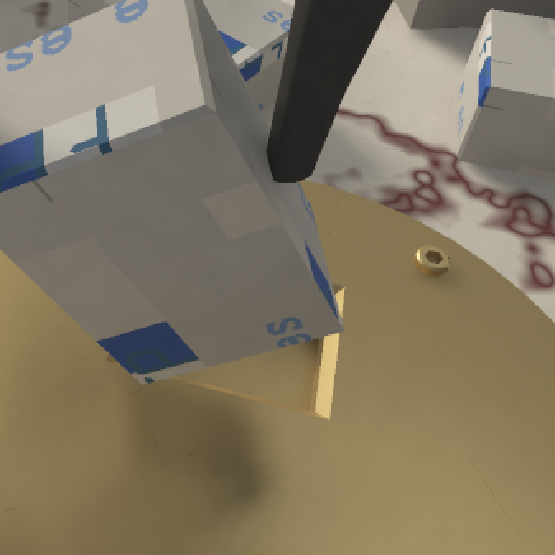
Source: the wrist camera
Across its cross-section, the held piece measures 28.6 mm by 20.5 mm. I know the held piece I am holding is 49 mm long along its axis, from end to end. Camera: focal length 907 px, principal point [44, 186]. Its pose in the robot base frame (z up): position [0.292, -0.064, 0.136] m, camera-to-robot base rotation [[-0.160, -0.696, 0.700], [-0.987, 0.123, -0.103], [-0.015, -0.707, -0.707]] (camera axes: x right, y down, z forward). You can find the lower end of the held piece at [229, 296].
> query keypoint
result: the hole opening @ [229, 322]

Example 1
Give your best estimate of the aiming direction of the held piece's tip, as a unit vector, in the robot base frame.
[0.03, -0.48, -0.88]
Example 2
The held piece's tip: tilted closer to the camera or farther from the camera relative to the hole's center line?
farther
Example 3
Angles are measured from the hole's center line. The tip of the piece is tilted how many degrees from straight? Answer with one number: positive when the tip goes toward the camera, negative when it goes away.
-15.4°
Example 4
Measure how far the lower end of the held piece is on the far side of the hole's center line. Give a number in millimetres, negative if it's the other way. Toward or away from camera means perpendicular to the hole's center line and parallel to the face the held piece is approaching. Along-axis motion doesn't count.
-9.6
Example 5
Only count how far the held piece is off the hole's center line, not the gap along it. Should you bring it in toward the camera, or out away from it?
Out away from it
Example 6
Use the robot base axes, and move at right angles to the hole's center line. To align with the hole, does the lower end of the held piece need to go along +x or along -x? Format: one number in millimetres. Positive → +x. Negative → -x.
8.2
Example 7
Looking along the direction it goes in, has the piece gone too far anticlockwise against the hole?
Yes
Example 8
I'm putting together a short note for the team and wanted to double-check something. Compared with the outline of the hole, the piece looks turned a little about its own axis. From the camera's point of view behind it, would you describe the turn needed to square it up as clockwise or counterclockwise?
Clockwise
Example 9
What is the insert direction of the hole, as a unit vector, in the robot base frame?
[0.00, 0.00, -1.00]
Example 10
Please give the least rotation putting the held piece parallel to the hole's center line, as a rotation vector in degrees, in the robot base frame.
[29, 2, 0]
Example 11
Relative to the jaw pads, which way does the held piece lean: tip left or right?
right
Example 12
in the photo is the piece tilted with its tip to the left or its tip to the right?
right
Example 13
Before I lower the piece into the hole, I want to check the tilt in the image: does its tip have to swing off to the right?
No
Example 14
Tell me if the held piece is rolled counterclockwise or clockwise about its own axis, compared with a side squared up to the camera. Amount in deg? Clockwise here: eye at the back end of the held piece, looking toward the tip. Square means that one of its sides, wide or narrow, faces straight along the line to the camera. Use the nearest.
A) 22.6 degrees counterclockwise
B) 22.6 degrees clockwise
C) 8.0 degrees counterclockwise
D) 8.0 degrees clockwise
B
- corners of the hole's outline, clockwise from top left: [153, 251], [331, 292], [317, 405], [121, 354]
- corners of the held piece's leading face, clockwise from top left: [136, 268], [308, 213], [339, 330], [148, 380]
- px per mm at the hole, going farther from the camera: 4.9
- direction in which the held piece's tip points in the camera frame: [0.48, 0.54, 0.69]
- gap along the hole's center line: 18.3 mm
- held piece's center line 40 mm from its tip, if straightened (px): [275, 73]
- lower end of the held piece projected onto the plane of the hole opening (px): [214, 369]
